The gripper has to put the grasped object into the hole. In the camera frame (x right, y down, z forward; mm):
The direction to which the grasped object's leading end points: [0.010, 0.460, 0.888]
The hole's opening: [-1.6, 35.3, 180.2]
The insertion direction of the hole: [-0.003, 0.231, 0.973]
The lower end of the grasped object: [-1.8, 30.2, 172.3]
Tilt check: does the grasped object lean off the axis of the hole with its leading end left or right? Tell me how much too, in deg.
right, 1°
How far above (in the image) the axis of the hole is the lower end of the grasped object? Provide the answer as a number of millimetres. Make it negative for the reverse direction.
3.1
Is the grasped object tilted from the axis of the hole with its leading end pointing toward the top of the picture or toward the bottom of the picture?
down
